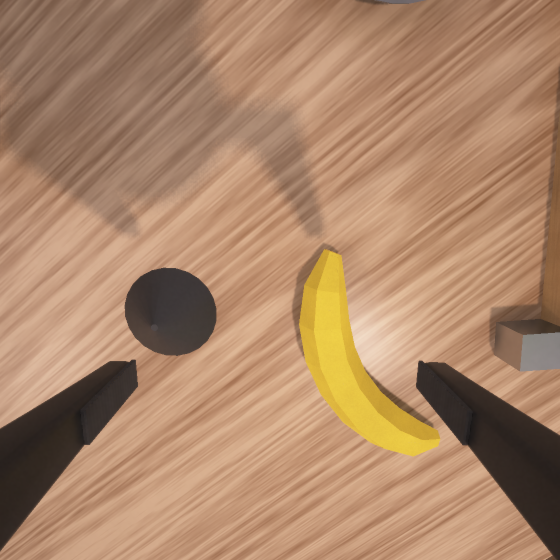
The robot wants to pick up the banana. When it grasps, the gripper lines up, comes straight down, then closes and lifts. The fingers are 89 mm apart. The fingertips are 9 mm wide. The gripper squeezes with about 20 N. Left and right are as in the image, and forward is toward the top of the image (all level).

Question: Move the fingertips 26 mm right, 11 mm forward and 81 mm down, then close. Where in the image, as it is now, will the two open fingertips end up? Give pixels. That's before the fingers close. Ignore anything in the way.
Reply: (244, 284) and (401, 285)

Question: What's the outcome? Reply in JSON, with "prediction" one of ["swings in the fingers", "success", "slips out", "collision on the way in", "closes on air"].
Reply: {"prediction": "success"}
